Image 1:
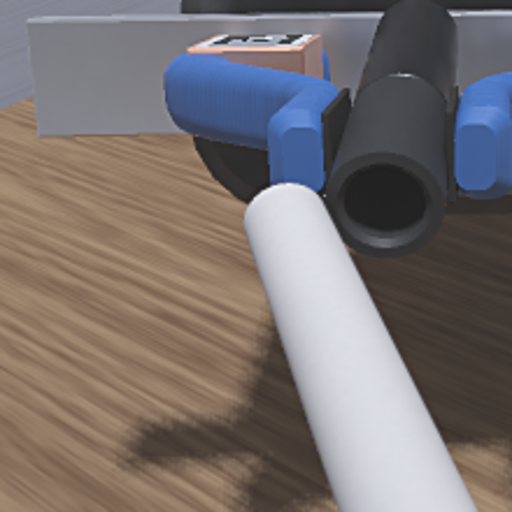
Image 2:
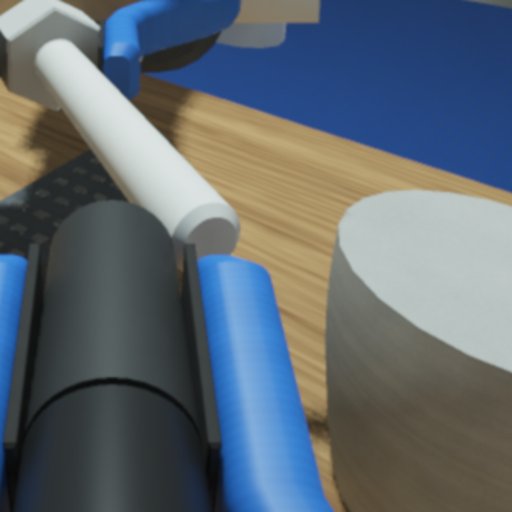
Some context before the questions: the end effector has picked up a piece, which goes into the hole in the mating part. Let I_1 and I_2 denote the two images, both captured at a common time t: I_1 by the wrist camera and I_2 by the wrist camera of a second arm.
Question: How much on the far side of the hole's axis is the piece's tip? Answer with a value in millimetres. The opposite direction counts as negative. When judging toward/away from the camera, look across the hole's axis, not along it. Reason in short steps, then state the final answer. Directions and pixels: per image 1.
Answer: Image 1: tip at (283, 215), hole at (384, 206)
Image 2: tip at (210, 244), hole at (112, 256)
Let g be the gap along the axis, d the offset away from image 1's camera, and s the offset to the right in image 1
s ≈ -9.2 mm
In image 1 it looks 2.7 mm out along the axis: 0.48 g + 0.87 d + 0.08 s = 2.7
In image 2 it looks 1.1 mm out along the axis: 0.58 g - 0.77 d - 0.26 s = 1.1
Solving: g = 1.7 mm, d = 3.0 mm
Final answer: 3.0
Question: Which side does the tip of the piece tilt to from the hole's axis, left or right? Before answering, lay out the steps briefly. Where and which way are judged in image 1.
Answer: Tip at (283, 215)
30 mm back along its center line: (359, 397)
If it were straight, that would be at (206, 418)
The difference has a component of 141.4 px right
At about 14.06 px/mm, that's 141.4 / 14.06 = 10.1 mm
Its rear end leans asin(10.1 / 30) = 20° that way, so its tip points left
Final answer: Left
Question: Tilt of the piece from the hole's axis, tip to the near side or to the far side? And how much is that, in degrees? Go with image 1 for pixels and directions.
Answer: Far side, 7°
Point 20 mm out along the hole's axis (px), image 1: (361, 321)
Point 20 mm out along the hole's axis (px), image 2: (112, 154)
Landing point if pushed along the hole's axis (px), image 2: (213, 255)
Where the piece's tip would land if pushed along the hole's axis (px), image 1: (286, 207)
